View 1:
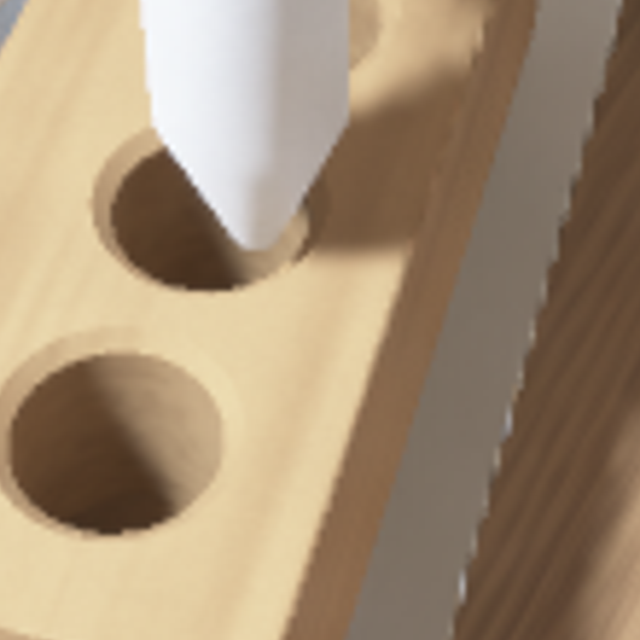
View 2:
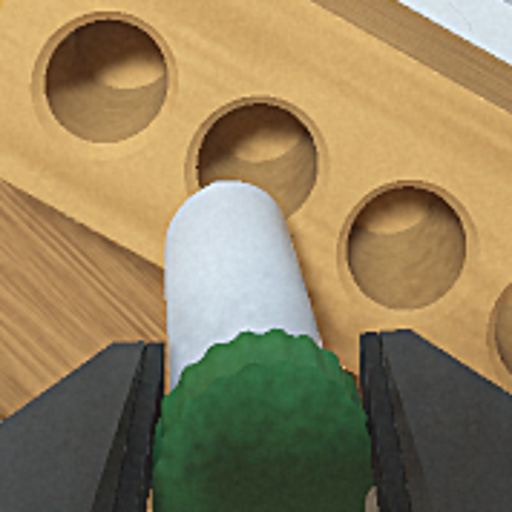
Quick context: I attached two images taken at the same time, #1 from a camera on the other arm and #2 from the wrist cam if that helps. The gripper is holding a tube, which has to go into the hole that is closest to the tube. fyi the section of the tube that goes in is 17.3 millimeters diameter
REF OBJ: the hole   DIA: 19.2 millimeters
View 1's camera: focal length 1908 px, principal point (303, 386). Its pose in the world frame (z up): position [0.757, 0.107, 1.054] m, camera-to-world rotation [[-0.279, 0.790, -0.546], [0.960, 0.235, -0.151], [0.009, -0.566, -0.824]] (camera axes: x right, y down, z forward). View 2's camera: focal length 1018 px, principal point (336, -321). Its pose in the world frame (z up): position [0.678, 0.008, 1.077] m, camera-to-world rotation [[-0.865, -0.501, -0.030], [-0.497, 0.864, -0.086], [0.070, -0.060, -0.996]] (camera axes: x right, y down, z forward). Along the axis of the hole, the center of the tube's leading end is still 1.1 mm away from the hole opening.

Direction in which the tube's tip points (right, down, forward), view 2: [-0.19, 0.05, 0.98]
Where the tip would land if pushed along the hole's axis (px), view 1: (257, 241)
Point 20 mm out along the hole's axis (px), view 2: (256, 231)
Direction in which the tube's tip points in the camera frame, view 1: [0.02, 0.66, 0.75]

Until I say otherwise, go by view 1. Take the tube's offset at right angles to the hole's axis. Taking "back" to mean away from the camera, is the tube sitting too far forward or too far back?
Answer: too far forward
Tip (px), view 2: (218, 195)
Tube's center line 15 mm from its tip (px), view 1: (251, 111)

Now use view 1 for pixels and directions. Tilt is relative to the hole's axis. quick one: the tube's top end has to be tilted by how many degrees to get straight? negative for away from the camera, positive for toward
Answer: +7°

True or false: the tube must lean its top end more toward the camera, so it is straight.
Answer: True
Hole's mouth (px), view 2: (257, 169)
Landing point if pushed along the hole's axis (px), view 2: (219, 192)
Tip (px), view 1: (257, 233)
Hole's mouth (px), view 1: (210, 200)
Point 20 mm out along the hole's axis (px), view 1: (202, 52)
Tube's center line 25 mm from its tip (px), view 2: (233, 280)
